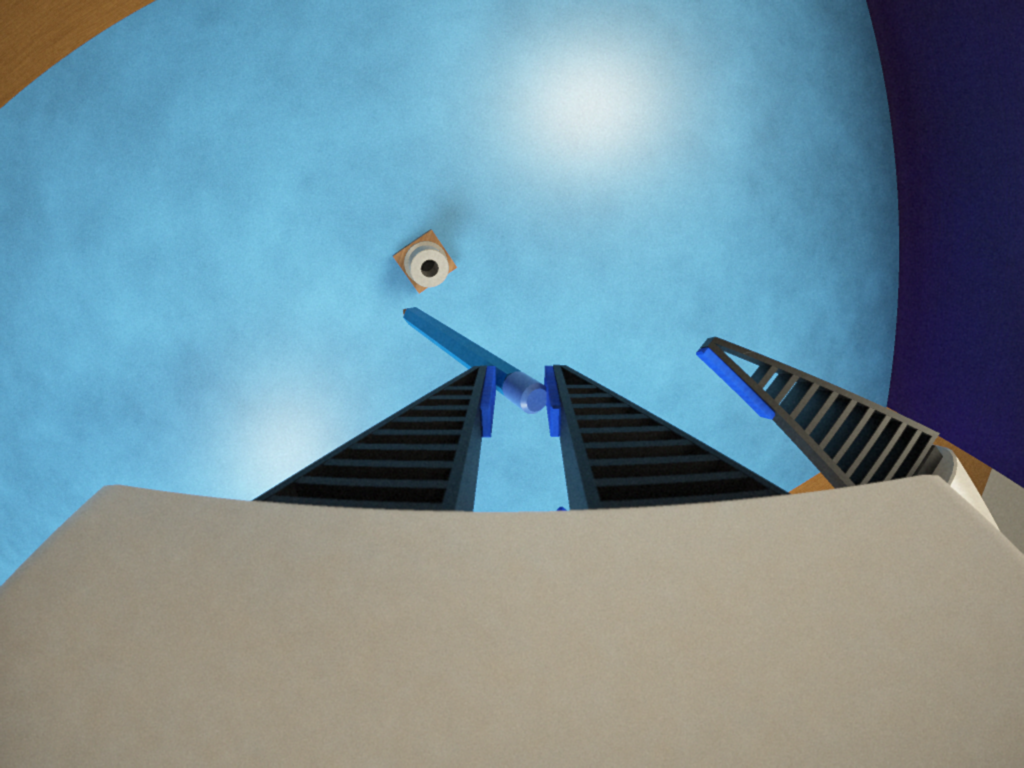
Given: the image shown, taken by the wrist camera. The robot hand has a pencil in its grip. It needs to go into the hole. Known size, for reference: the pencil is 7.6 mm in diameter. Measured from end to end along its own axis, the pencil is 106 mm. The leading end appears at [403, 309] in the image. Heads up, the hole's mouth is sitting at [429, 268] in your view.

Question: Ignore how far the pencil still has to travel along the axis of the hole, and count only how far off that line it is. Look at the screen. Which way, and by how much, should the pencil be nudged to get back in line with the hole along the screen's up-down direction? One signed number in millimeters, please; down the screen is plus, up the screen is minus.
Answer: -12.3 mm
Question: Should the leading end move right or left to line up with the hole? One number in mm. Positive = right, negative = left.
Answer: +14.7
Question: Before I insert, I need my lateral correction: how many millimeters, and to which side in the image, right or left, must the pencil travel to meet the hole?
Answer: 14.7 mm, right
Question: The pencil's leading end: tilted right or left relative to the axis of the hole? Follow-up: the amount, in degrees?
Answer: Left, 14°
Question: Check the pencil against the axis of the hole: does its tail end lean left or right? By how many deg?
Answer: Right, 14°
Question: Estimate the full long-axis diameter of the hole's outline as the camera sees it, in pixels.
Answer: 18 px
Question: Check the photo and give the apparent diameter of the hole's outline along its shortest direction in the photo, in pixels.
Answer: 18 px
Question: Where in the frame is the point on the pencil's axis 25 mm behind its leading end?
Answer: [421, 322]
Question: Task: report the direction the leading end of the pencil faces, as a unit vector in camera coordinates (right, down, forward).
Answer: [-0.48, -0.33, 0.81]
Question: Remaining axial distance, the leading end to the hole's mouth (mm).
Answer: Can't tell exactly when looking along the axis: about 18 to 43 mm. A look from the side would settle it.
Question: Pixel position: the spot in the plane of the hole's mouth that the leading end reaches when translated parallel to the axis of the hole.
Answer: [400, 295]
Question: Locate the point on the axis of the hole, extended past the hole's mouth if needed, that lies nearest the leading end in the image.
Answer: [436, 278]
